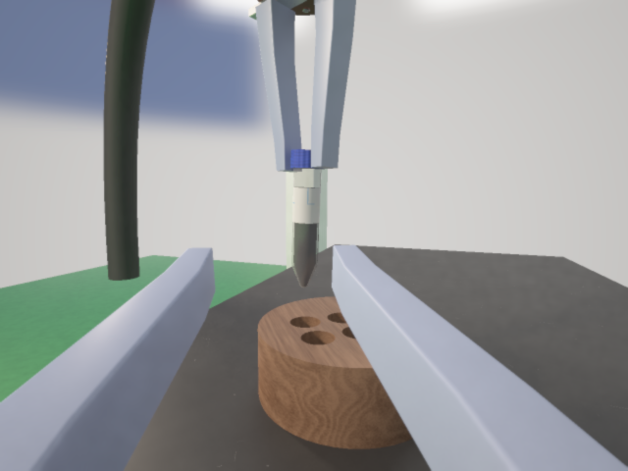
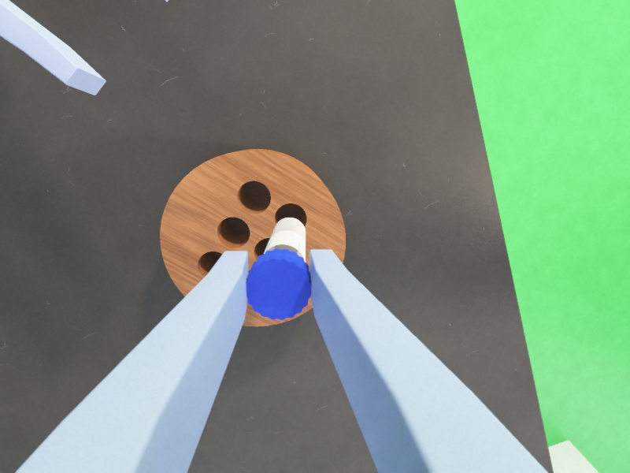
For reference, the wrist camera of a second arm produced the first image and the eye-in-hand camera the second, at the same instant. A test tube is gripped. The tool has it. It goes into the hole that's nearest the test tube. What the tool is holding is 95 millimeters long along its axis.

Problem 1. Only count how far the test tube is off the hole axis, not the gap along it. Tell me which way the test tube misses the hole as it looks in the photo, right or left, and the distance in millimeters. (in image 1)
Left, 1 millimeter
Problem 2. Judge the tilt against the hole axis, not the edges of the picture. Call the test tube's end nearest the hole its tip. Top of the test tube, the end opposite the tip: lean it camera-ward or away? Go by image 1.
Away
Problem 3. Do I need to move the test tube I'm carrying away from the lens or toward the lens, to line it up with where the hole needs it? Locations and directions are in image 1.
I need to move it away from the lens.
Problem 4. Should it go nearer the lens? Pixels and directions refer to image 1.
No
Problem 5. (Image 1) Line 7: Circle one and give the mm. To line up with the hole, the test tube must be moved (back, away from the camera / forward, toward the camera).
Back, away from the camera, 1 mm
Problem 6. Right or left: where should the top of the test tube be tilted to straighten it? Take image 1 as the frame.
left
